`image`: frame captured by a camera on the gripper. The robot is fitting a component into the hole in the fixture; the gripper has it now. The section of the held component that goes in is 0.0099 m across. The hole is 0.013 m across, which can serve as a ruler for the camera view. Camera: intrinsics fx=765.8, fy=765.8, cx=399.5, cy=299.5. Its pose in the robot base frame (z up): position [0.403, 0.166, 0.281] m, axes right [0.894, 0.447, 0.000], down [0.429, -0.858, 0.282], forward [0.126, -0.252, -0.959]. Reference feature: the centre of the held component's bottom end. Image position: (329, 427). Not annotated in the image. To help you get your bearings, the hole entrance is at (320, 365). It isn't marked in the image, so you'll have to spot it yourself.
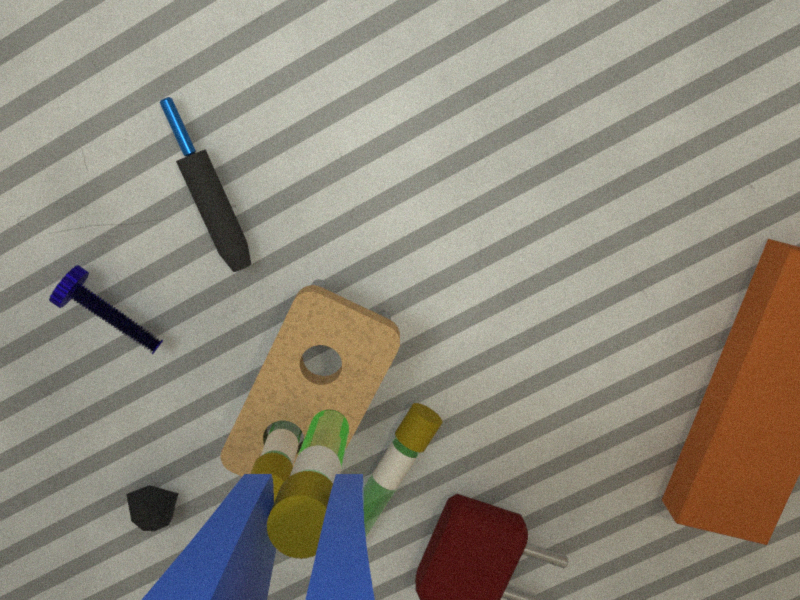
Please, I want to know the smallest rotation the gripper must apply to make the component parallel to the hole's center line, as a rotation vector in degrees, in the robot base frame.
[7, 4, 0]
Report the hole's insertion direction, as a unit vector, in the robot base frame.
[0.00, 0.00, -1.00]
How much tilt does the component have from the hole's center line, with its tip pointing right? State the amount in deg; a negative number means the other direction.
2
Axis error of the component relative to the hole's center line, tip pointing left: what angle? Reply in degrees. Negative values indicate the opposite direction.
-2
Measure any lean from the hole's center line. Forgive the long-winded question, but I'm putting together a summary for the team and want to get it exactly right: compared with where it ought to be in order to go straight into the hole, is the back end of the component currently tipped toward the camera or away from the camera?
Toward
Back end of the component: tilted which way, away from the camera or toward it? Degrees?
Toward the camera, 8°
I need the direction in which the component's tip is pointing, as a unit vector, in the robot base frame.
[0.06, -0.13, -0.99]
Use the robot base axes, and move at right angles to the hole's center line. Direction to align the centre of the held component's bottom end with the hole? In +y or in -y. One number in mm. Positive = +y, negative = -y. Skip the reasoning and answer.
-2.6
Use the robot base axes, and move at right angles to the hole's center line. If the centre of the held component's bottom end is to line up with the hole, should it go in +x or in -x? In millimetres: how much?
-x, 5.9 mm
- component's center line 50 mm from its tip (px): (305, 510)
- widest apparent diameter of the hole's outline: 43 px
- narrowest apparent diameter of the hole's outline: 39 px
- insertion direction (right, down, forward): [0.00, -0.28, 0.96]
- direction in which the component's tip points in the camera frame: [0.00, -0.14, 0.99]
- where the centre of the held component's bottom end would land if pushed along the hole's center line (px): (342, 366)
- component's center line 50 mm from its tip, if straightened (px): (306, 544)
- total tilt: 8 degrees
